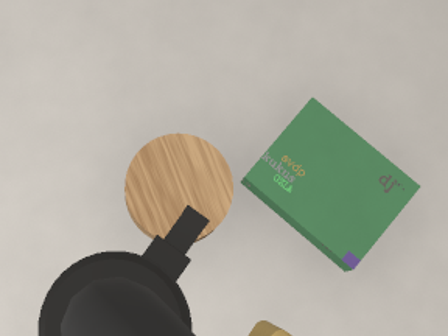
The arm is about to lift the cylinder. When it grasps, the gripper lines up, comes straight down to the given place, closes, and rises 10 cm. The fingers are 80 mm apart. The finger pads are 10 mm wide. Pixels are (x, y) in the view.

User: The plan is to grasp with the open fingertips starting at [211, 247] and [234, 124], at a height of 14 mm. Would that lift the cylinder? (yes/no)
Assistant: no
